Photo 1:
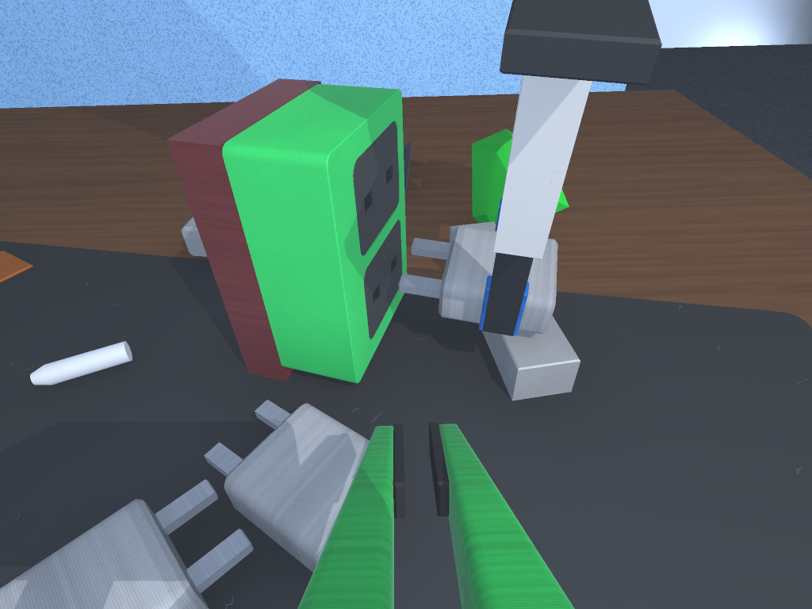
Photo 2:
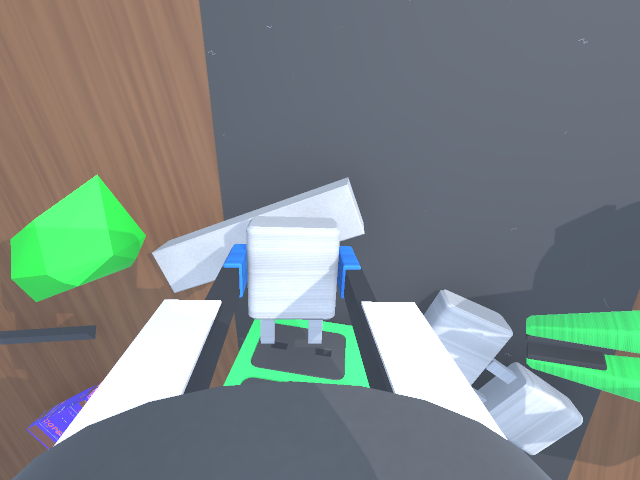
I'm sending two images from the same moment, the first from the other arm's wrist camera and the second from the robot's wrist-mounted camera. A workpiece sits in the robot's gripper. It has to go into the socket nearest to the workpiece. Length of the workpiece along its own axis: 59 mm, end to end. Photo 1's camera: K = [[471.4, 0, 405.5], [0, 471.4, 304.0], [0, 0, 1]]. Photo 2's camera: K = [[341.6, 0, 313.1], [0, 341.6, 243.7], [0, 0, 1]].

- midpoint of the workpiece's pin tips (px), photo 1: (406, 263)
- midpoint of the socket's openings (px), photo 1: (385, 278)
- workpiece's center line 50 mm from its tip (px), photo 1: (529, 282)
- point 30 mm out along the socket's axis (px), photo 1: (456, 290)
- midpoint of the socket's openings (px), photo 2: (301, 348)
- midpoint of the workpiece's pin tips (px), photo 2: (291, 341)
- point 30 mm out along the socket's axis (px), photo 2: (307, 296)
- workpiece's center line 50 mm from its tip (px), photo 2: (293, 241)
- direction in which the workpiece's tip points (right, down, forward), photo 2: [-0.04, 0.95, 0.32]
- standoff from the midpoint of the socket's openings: 7.6 mm
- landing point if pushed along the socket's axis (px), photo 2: (290, 354)
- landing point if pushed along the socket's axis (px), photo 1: (388, 260)
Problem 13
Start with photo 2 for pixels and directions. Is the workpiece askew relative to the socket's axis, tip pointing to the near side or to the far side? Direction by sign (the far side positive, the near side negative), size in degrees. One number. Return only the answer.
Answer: -3
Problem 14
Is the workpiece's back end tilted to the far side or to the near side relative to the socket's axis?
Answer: far side
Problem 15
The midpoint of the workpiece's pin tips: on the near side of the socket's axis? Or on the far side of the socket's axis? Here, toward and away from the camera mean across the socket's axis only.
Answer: near side
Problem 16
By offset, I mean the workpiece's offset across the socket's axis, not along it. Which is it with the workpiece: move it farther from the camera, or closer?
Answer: Move it farther from the camera, 5.3 mm.
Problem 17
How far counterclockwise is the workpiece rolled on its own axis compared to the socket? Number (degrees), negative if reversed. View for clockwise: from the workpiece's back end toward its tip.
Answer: 9
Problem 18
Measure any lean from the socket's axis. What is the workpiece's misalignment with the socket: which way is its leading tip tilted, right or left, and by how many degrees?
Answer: Right, 4 degrees
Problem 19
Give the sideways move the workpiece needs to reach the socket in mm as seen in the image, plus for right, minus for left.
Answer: +5.1 mm
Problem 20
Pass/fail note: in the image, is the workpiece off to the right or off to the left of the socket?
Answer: Off to the left
